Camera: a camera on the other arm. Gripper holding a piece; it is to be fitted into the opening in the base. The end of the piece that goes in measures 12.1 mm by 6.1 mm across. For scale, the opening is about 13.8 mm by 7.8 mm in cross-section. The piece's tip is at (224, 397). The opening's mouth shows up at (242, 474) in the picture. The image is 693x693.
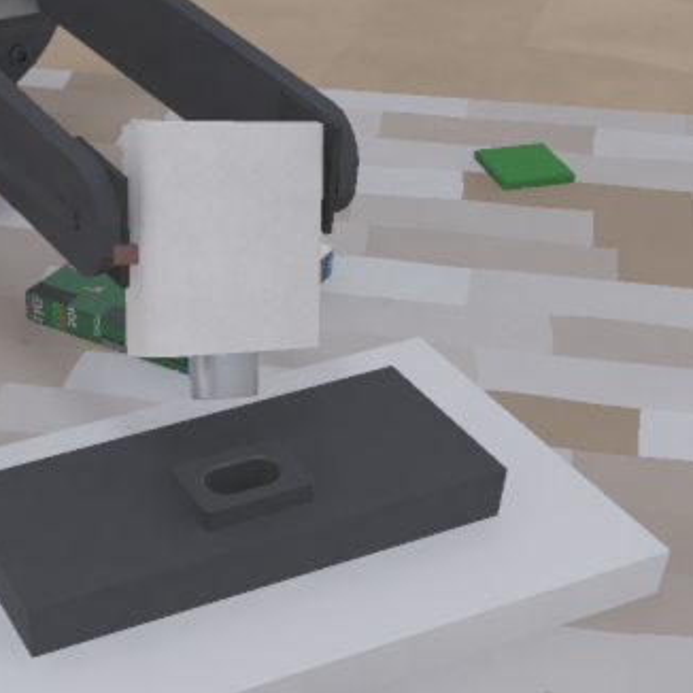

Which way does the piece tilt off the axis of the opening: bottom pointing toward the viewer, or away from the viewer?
toward

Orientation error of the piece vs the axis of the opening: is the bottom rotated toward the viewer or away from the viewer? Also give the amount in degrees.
26° toward

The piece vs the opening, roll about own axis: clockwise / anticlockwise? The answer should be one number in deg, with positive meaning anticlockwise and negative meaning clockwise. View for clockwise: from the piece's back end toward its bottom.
3

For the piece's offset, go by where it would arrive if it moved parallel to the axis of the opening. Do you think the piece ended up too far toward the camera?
No

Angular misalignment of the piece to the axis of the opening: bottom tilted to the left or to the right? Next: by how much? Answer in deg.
3° right
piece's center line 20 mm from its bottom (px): (224, 270)

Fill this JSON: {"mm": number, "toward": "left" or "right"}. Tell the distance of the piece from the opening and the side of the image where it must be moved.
{"mm": 3.6, "toward": "right"}

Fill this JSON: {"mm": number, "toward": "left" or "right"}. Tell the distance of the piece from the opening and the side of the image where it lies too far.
{"mm": 3.6, "toward": "left"}
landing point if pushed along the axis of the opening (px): (222, 456)
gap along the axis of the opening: 11.7 mm
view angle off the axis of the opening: 55°
